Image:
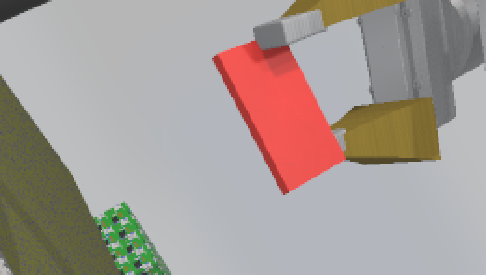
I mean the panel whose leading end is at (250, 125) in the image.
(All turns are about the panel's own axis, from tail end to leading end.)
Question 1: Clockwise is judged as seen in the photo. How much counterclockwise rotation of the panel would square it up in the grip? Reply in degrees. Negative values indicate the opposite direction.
-19

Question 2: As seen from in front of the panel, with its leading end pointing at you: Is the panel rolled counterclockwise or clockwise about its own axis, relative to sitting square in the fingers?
Counterclockwise

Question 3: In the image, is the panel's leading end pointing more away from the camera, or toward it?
Toward
